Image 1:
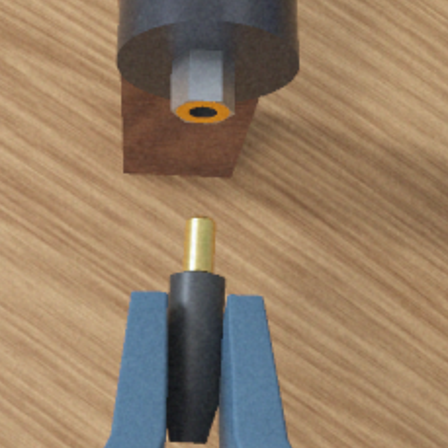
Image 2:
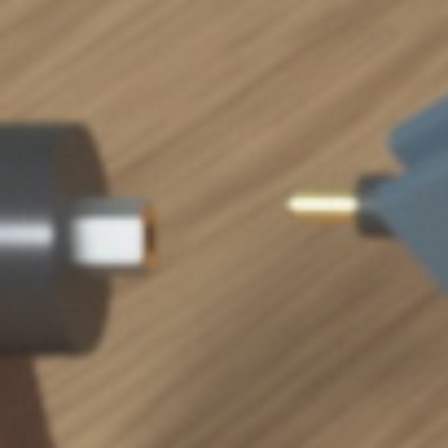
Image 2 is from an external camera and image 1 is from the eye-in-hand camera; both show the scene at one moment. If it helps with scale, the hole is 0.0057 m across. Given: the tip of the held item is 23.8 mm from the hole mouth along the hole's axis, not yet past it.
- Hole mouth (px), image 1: [203, 112]
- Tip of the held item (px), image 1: [201, 218]
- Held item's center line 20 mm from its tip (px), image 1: [194, 328]
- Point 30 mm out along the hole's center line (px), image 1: [200, 260]
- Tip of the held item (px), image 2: [291, 204]
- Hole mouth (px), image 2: [149, 237]
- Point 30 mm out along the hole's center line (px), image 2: [337, 237]
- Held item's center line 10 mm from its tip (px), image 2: [355, 205]
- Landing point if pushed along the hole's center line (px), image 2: [141, 204]
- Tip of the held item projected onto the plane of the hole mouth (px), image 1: [202, 98]

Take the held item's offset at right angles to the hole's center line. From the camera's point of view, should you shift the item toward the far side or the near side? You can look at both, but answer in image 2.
The far side

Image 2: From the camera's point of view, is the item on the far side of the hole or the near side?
The near side

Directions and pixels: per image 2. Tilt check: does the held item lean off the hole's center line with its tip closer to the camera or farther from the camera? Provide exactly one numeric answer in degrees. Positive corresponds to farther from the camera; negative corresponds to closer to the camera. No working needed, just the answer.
1.7

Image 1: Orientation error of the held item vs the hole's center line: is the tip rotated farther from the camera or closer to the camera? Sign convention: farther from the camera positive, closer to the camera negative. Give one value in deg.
0.3
